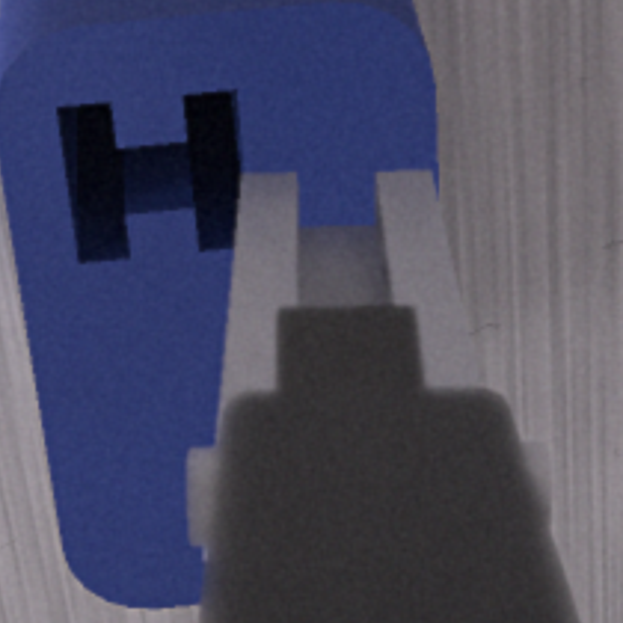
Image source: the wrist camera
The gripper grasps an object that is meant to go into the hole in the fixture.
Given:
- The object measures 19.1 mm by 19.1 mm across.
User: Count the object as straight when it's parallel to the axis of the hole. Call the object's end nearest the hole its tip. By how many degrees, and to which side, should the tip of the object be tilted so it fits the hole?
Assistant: 3° to the left
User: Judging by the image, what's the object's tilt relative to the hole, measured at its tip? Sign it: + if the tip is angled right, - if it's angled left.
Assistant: 3°
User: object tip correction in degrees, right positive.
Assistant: -3
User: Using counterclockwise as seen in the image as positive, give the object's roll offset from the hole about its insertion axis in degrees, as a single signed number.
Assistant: -4
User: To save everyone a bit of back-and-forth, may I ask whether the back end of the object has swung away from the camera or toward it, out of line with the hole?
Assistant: Toward
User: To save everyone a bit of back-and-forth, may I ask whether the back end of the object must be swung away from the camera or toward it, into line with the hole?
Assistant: Away
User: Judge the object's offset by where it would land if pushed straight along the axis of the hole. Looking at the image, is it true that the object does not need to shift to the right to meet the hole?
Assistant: Yes
